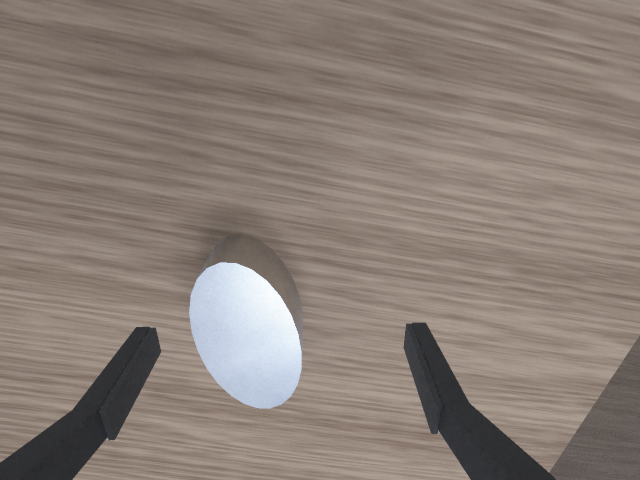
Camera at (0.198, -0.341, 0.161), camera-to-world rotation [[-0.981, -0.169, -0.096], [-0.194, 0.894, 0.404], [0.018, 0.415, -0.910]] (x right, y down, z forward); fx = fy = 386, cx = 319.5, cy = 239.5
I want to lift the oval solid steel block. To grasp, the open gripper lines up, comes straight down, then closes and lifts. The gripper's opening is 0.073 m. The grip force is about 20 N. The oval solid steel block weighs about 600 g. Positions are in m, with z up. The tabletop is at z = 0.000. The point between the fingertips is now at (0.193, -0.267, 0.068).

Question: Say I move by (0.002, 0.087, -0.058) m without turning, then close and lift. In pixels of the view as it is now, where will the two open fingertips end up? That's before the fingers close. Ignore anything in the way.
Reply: (191, 398) and (330, 395)

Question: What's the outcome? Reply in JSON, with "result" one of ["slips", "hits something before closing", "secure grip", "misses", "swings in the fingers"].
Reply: {"result": "misses"}

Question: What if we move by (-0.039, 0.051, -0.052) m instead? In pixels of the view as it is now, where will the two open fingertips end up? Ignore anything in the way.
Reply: (277, 364) and (427, 362)

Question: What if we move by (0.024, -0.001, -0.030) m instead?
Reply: (121, 273) and (324, 270)

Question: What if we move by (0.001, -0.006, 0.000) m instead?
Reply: (157, 323) and (407, 319)
